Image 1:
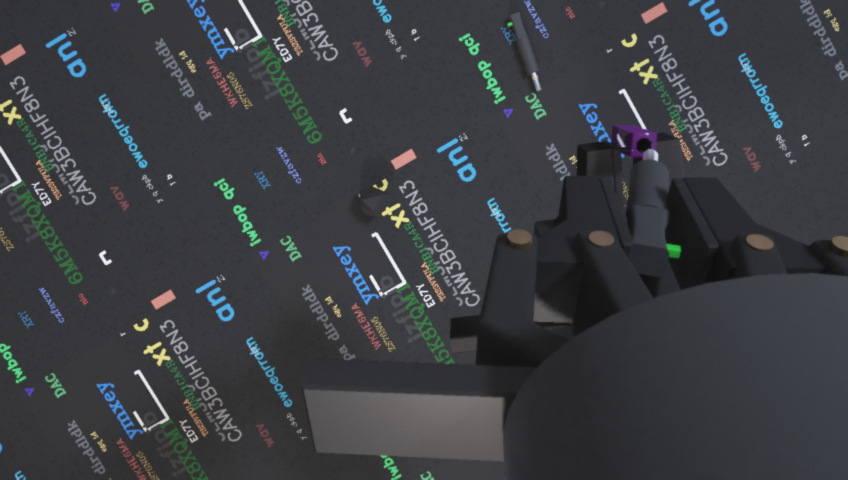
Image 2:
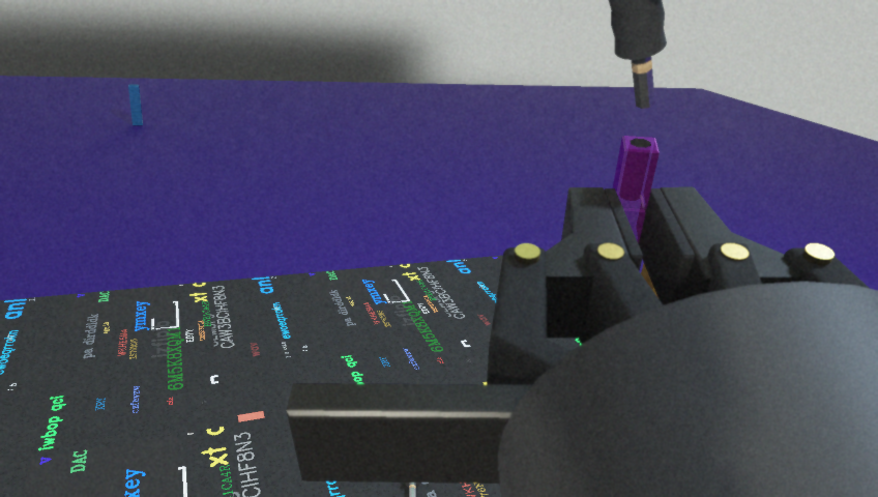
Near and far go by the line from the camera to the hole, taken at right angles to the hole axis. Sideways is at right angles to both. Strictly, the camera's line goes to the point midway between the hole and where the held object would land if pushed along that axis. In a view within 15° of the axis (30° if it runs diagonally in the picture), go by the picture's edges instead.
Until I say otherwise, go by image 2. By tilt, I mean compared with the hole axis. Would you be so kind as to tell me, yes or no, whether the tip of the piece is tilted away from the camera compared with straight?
Yes
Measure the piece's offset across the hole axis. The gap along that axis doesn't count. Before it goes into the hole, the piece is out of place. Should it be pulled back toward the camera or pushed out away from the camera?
Pushed out
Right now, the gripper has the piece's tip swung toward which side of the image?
Right
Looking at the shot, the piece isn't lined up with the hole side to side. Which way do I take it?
Right
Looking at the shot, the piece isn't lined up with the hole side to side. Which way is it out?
Left
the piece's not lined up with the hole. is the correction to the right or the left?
to the right
